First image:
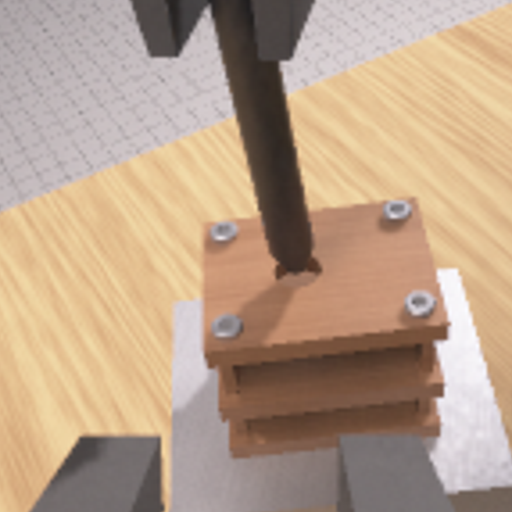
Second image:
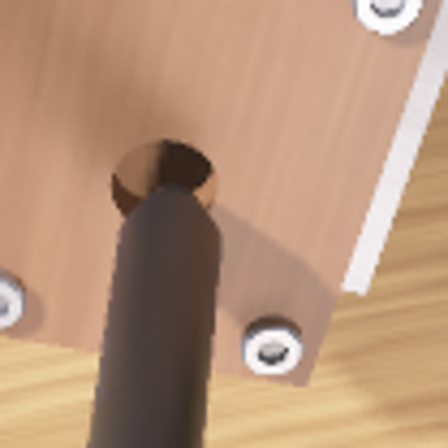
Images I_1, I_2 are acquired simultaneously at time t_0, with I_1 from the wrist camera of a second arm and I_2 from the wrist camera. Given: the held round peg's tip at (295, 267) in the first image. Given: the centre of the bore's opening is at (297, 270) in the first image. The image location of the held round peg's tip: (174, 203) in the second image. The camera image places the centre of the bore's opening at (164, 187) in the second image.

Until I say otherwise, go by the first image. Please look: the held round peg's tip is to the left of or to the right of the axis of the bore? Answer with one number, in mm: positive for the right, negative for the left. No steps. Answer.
0
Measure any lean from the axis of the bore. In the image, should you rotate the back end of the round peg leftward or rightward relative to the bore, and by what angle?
Rightward, 4°
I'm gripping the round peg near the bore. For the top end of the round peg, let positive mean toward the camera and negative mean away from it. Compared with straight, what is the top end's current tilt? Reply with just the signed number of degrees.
-5
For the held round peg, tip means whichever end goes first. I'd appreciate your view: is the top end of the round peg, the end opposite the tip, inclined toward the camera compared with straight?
No
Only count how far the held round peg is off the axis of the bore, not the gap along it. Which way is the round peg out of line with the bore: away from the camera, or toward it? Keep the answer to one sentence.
It is out of line toward the camera.
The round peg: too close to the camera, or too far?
Too close
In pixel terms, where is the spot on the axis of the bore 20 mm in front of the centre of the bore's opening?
(289, 202)
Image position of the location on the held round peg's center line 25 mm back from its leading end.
(275, 174)
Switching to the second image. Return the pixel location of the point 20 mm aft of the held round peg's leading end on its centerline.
(158, 334)
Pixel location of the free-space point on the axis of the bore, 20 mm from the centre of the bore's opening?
(168, 307)
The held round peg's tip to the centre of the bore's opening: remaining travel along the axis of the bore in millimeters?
2 mm
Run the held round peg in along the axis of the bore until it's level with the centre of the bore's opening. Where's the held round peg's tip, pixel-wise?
(174, 192)
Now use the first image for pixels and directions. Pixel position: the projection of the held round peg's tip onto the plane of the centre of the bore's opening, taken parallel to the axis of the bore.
(296, 274)
